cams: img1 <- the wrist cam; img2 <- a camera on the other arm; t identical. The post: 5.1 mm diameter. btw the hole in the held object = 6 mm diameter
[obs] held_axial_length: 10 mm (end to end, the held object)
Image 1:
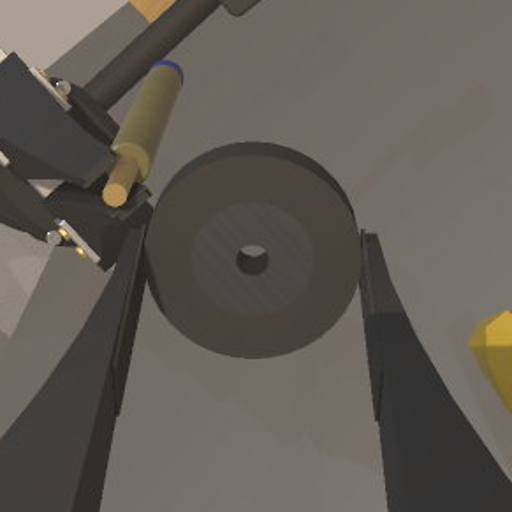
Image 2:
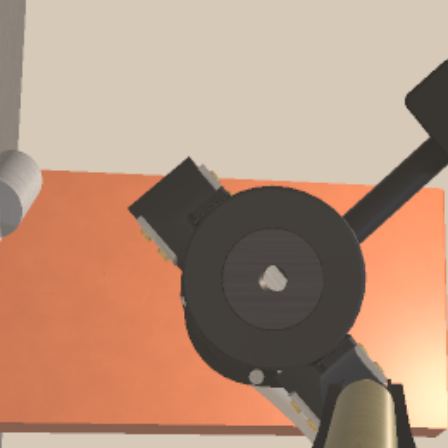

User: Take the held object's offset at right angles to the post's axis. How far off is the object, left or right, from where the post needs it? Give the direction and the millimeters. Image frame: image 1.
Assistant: 29 mm right
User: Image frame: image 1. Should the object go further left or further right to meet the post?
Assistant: left
